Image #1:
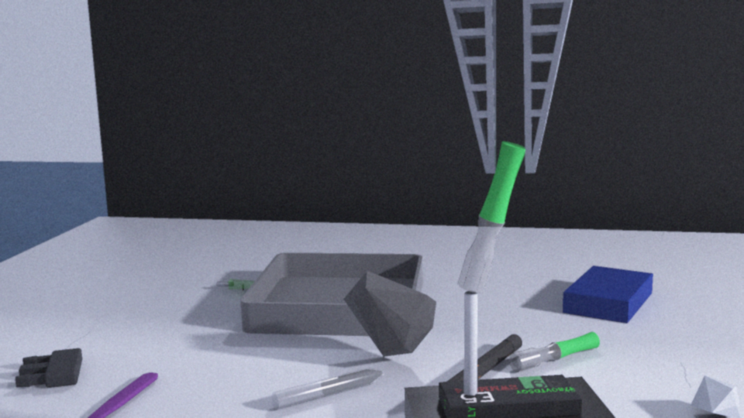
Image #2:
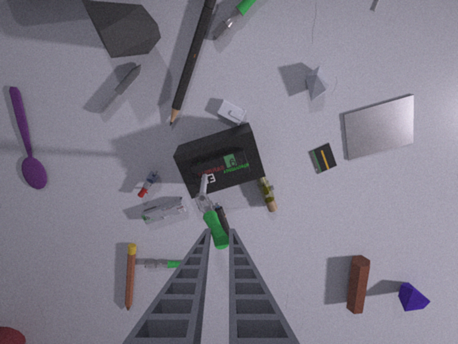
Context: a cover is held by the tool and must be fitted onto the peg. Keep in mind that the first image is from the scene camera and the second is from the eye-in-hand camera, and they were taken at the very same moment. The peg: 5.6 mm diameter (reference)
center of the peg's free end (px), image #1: (470, 292)
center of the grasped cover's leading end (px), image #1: (470, 287)
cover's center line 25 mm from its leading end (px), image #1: (487, 232)
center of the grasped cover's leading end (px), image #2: (201, 197)
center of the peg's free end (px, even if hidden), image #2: (202, 198)
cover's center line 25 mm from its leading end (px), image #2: (208, 212)
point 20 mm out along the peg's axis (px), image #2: (200, 211)
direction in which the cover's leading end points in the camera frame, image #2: [-0.31, -0.36, 0.88]
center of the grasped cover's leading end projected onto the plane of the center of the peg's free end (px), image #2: (201, 196)
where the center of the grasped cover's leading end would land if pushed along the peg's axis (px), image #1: (470, 291)

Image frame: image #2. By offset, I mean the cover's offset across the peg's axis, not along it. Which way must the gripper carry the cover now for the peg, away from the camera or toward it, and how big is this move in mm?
Away from the camera, 1.6 mm.

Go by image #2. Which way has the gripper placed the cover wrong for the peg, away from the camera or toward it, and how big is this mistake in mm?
Toward the camera, 1.6 mm.

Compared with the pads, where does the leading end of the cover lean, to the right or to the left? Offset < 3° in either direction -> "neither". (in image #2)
left

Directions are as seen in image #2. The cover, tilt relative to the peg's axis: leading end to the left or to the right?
left
